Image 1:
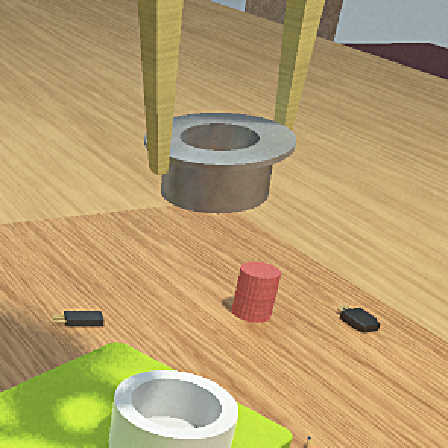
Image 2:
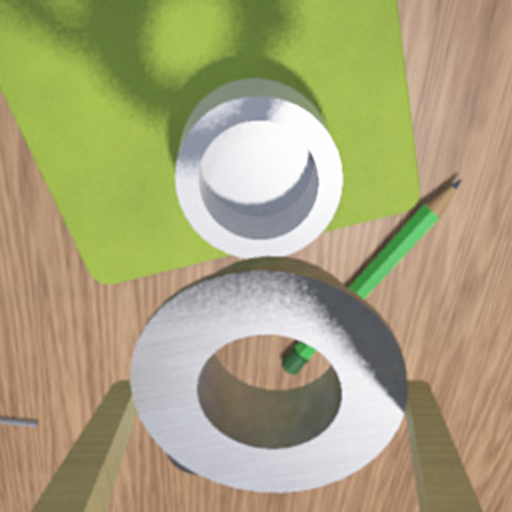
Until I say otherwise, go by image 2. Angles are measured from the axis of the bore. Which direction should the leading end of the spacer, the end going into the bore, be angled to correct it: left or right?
left
